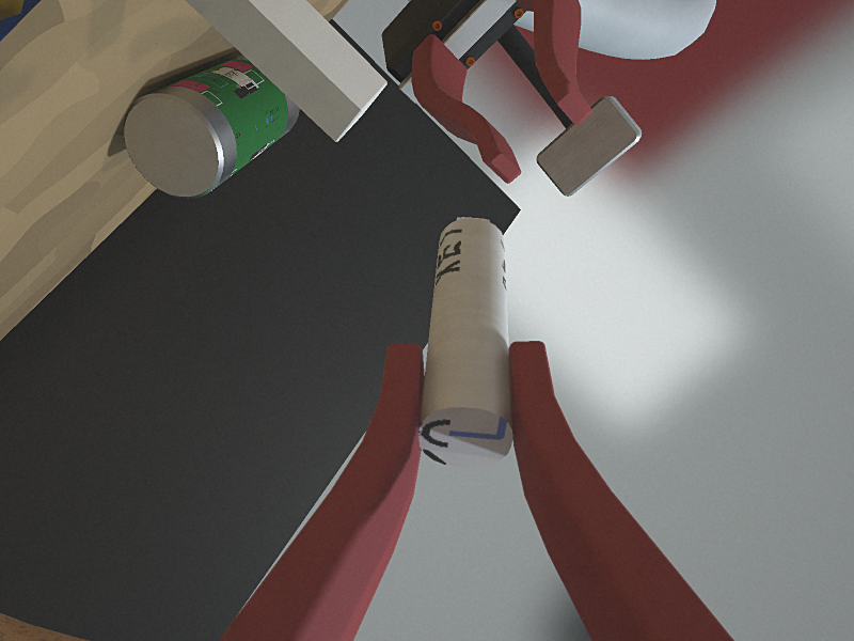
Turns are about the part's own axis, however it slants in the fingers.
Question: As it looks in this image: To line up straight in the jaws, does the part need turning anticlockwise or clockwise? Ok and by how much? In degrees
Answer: Anticlockwise, 6 deg
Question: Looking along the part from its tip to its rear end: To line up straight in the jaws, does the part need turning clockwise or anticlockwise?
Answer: Clockwise
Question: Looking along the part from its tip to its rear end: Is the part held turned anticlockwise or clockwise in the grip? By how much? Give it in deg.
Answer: Anticlockwise, 6 deg
